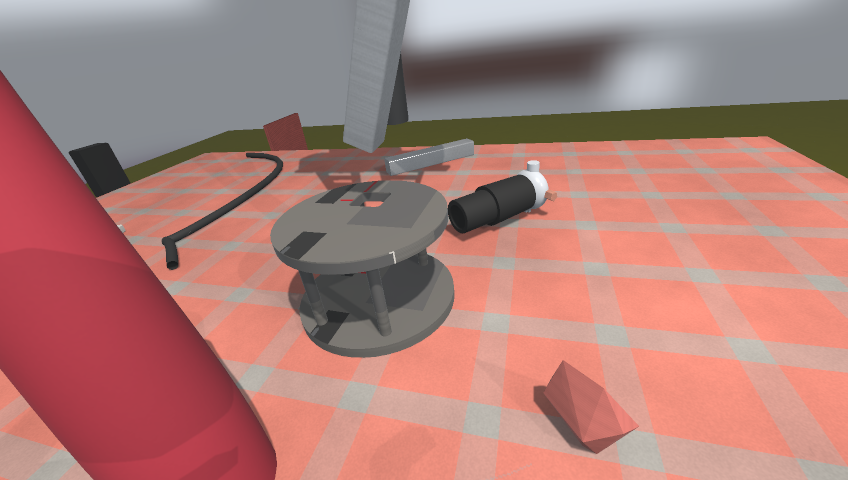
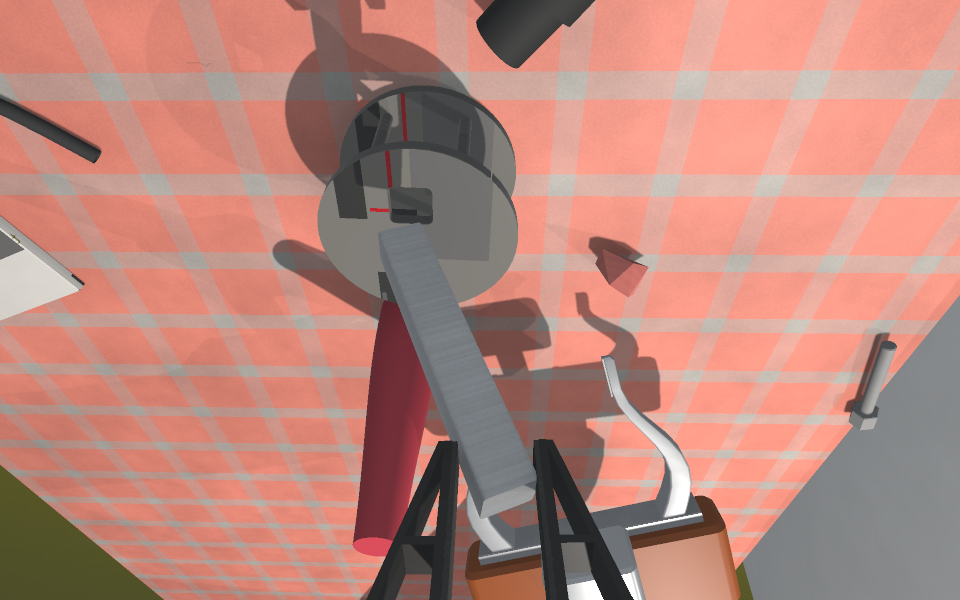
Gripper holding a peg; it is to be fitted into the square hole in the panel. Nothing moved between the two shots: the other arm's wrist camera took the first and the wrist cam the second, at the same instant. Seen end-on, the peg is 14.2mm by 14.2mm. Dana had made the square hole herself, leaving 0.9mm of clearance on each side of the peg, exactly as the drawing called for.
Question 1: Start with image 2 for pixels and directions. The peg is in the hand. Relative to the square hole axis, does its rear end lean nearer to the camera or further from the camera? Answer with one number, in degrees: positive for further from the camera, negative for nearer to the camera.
2
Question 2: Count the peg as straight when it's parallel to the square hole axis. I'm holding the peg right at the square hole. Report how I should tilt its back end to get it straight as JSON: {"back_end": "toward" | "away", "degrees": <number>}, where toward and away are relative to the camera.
{"back_end": "toward", "degrees": 2}
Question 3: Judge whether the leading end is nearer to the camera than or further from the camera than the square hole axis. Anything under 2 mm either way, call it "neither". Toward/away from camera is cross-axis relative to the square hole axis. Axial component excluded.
nearer
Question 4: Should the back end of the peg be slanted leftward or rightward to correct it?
It should be slanted leftward.
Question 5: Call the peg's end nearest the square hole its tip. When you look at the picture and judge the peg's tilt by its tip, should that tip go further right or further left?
The tip should go further right.
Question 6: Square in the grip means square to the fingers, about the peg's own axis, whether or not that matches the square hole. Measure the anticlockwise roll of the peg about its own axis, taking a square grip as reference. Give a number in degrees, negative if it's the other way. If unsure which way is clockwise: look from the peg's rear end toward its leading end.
-6
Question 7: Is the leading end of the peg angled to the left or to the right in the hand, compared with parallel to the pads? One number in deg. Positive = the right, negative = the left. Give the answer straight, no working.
-21
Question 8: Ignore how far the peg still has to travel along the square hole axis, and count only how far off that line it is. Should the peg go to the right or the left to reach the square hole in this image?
The right
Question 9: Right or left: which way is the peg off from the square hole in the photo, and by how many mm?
Left, 0.9 mm
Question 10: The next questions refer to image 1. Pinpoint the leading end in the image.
[363, 140]
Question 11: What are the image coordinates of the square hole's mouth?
[370, 198]
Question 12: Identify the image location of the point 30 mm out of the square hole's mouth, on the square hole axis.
[357, 134]
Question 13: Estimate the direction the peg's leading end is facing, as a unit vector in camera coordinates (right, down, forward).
[-0.24, 0.69, 0.68]
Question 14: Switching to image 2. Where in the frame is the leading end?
[400, 242]
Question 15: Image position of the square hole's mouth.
[410, 206]
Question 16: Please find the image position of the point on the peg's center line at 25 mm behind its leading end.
[425, 299]
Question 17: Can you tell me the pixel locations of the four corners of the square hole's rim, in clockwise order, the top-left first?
[386, 186], [432, 188], [433, 224], [390, 222]
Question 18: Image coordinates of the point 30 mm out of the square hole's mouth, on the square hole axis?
[400, 261]
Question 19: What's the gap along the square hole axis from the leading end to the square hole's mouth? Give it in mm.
26.0 mm
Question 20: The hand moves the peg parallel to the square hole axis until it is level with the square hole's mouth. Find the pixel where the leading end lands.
[409, 195]
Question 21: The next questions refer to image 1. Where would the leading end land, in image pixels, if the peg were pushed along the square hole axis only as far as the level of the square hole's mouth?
[374, 194]
